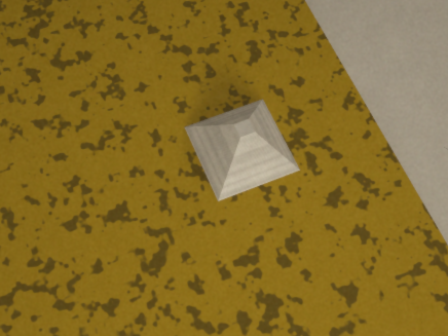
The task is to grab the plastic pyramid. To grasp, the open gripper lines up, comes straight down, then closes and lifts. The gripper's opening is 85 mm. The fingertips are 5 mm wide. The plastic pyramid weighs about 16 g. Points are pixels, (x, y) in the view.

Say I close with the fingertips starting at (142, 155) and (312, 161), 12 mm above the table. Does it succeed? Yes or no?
No
